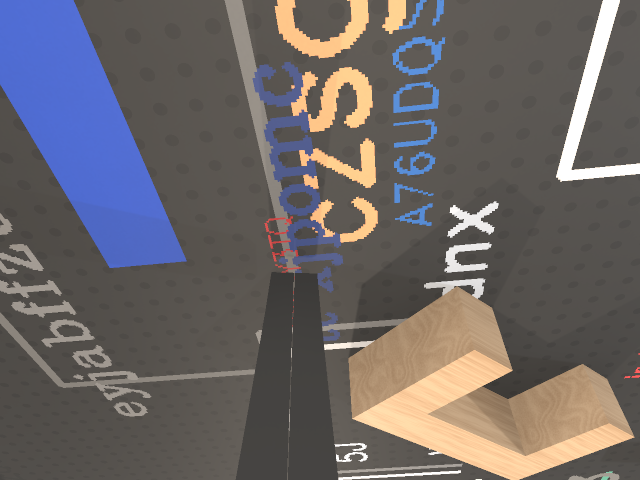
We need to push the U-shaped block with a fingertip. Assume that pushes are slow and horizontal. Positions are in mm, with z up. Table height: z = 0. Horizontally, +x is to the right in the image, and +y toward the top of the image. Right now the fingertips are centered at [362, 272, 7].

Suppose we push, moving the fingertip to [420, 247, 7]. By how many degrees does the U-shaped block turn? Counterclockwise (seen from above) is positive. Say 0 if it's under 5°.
-15

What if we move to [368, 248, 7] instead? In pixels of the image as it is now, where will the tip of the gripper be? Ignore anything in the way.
[313, 335]

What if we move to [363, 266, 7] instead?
[299, 299]
